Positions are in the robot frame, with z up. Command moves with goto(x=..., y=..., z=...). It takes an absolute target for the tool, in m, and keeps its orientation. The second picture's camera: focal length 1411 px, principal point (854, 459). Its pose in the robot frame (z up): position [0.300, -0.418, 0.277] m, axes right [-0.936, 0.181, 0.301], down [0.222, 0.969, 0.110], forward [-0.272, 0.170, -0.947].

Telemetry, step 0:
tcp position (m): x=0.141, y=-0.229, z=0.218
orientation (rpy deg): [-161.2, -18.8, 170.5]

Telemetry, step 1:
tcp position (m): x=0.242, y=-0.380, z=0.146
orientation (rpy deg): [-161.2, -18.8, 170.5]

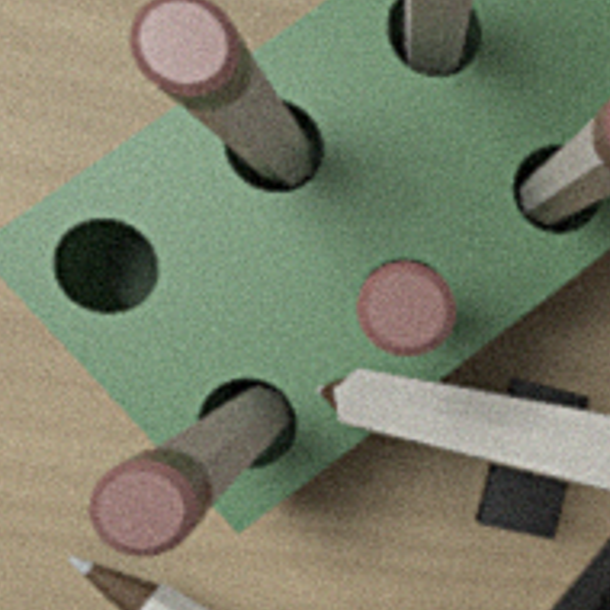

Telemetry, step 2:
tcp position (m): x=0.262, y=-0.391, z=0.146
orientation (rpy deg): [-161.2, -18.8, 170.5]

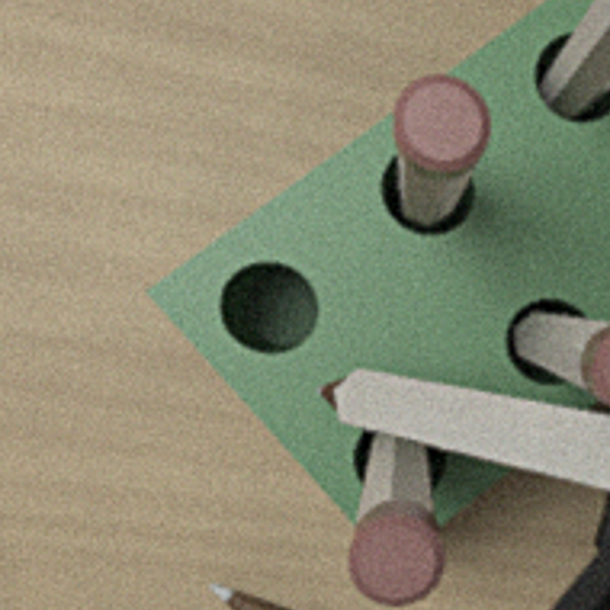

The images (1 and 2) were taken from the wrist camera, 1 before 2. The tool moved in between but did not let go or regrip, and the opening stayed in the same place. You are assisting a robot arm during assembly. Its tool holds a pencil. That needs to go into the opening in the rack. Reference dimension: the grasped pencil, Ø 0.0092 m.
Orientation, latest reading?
[-161.2, -18.8, 170.5]
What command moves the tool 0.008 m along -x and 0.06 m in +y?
goto(x=0.254, y=-0.331, z=0.146)
